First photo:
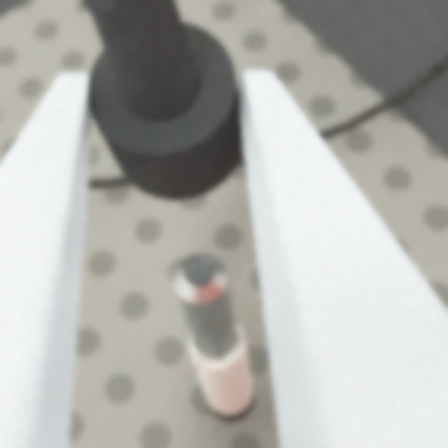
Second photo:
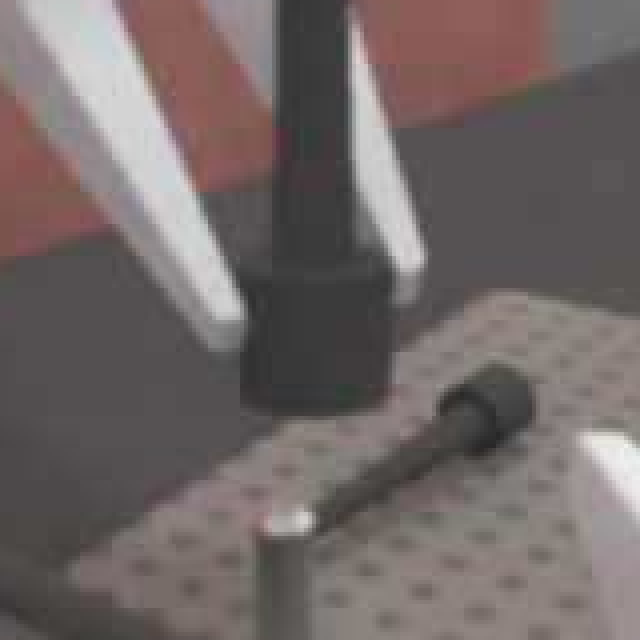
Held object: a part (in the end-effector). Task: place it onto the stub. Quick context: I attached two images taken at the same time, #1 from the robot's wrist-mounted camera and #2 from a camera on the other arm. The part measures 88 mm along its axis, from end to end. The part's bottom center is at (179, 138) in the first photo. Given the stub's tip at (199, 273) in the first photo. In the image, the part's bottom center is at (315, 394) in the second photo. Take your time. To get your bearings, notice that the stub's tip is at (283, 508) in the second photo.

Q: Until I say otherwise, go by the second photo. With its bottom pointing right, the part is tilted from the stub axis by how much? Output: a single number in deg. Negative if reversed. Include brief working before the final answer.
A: Bottom at (315, 394)
30 mm back along its center line: (314, 172)
If it were straight, that would be at (318, 179)
The difference has a component of 4.6 px left
At about 7.89 px/mm, that's 4.6 / 7.89 = 0.6 mm
Its tail end leans asin(0.6 / 30) = 1° that way, so its bottom points right
=> 1
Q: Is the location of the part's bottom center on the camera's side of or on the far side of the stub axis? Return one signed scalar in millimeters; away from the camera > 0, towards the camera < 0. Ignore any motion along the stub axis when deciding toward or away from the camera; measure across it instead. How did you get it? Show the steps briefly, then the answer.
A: The second photo: bottom at (315, 394), stub at (283, 508)
The first photo: bottom at (179, 138), stub at (199, 273)
Let g be the gap along the axis, d the offset away from the second photo's camera, and s the offset to the right in the second photo
s ≈ 4.5 mm
In the second photo it looks 15.5 mm out along the axis: 0.86 g + 0.5 d - 0.01 s = 15.5
In the first photo it looks 20.8 mm out along the axis: 0.4 g - 0.78 d + 0.48 s = 20.8
Solving: g = 24.6 mm, d = -11.3 mm
=> -11.3
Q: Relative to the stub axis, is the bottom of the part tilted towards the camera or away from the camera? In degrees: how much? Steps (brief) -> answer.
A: If it were straight, the part would be seen about 64° from end-on
It's seen about 71° from end-on
Its tail end leans 71 - 64 = 7° away from the camera, so its bottom points towards the camera
=> Towards, 7°
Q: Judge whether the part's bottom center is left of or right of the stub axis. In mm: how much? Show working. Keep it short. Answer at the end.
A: Bottom at (315, 394), stub at (283, 508)
Gap along the axis ≈ 24.5 mm
Pushed straight on, it lands at (313, 547)
Its miss has a component of 30.5 px right
Scale that way ≈ 6.76 px/mm
Offset = 30.5 / 6.76 = 4.5 mm
=> Right, 4.5 mm
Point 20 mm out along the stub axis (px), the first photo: (186, 222)
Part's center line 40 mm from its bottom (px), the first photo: (132, 4)
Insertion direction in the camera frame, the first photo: [0.12, 0.52, 0.84]
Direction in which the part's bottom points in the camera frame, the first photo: [0.14, 0.41, 0.90]
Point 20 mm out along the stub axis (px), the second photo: (283, 388)
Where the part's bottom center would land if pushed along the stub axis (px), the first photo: (195, 208)
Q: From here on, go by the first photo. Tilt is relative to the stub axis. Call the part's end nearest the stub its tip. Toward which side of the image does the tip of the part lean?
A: Right
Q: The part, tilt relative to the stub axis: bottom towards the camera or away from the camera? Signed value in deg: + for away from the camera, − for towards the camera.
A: 7
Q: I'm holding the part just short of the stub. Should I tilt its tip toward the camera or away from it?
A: Toward the camera.
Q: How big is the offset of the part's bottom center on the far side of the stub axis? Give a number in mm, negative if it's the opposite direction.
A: 12.1
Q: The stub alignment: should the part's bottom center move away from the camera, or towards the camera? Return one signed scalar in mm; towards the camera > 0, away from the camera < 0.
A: 12.1
